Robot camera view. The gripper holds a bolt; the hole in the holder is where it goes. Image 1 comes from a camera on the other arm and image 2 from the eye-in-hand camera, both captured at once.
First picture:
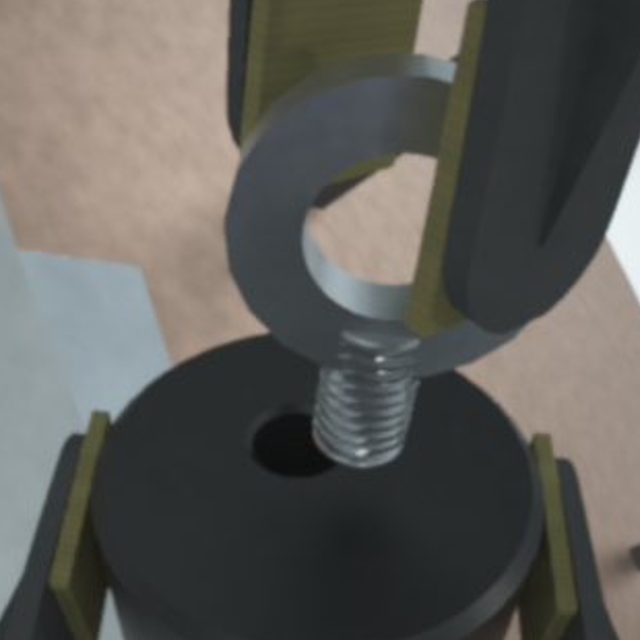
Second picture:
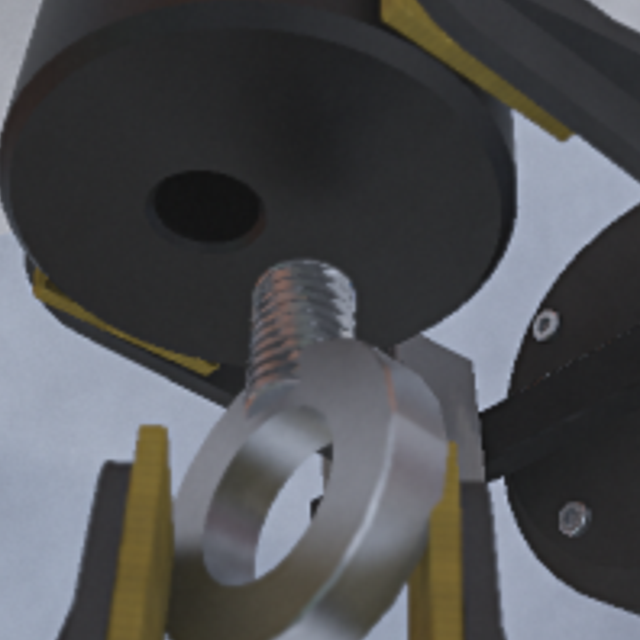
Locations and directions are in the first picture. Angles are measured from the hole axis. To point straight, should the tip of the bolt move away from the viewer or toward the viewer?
away
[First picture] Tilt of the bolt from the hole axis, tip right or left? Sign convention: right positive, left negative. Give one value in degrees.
-4
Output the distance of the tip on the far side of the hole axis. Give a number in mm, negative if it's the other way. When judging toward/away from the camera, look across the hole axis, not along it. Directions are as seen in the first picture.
-8.2
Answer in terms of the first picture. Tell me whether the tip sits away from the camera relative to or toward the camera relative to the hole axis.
toward
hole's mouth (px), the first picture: (297, 439)
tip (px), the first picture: (357, 437)
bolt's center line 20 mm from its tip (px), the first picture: (387, 280)
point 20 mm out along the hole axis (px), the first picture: (300, 307)
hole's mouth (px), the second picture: (205, 213)
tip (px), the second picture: (304, 292)
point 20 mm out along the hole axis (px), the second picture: (183, 370)
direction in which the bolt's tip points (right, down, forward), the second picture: [0.04, -0.68, 0.73]
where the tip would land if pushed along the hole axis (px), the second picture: (310, 221)
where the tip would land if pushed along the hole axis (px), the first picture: (352, 494)
